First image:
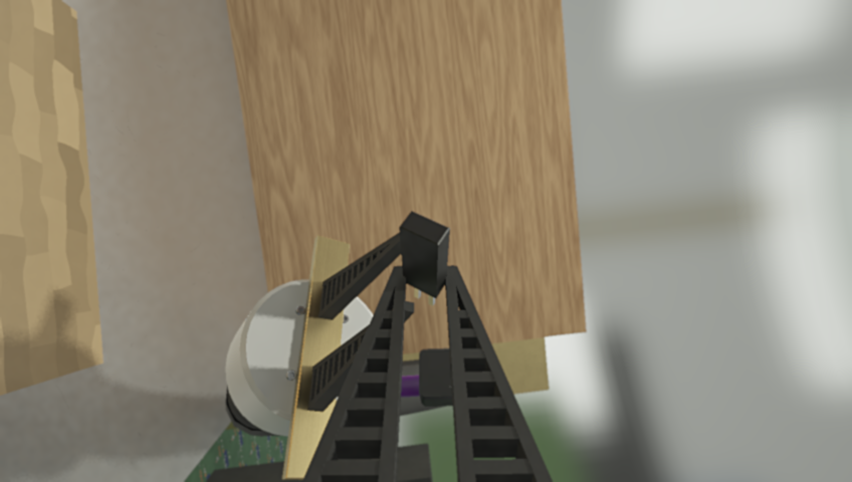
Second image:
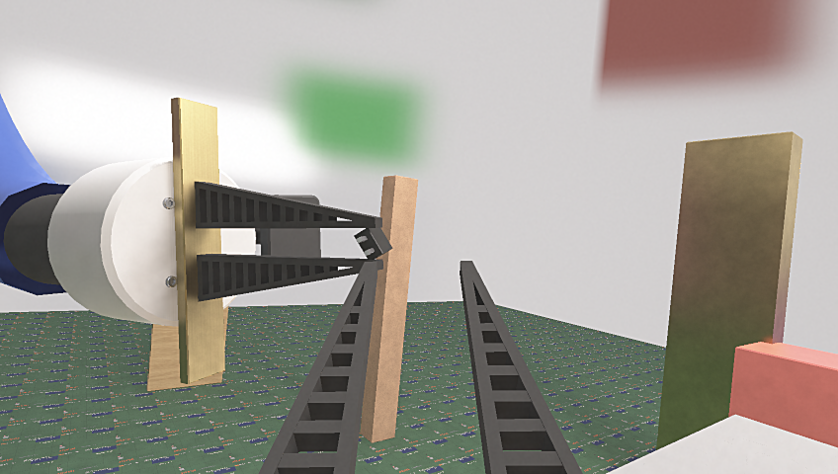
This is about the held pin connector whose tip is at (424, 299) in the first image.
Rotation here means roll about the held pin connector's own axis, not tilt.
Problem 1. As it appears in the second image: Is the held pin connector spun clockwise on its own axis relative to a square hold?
No

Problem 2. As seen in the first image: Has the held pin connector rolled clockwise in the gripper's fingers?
Yes

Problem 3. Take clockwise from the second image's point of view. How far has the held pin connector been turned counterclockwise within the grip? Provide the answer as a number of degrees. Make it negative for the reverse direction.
30

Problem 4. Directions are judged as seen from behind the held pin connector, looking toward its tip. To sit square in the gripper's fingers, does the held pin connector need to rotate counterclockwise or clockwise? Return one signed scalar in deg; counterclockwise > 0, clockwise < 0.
30
